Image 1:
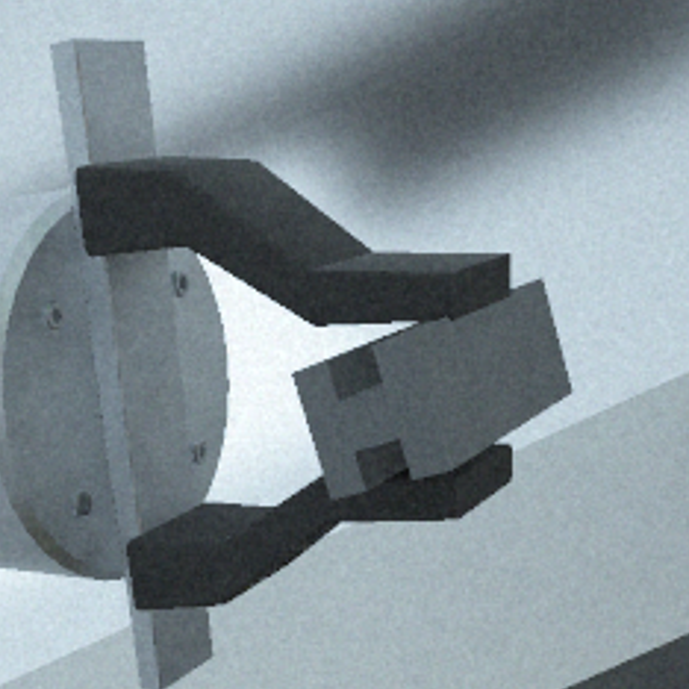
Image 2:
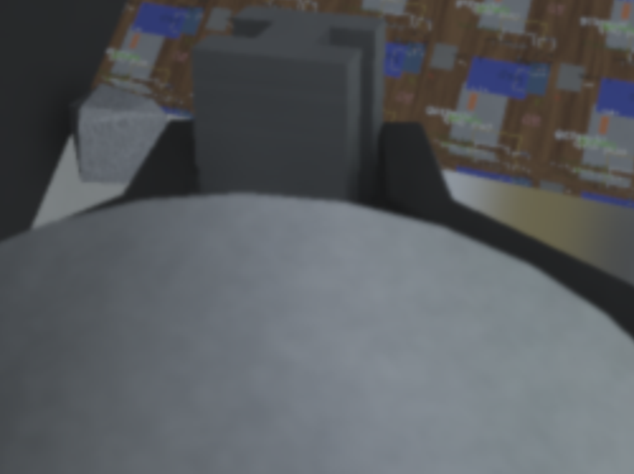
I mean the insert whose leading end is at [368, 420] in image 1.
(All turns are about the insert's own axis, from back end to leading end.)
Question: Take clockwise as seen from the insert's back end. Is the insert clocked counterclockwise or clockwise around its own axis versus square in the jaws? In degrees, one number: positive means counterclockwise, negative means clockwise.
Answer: -15
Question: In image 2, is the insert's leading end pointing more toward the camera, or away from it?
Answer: away
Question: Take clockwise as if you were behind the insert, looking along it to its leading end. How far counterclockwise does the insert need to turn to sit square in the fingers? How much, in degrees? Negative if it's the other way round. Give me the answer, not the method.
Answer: +15
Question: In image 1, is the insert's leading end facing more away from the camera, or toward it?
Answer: toward
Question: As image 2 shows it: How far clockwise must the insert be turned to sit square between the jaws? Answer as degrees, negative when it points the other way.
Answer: -15
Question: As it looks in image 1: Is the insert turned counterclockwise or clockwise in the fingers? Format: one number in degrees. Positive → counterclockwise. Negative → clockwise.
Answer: +15
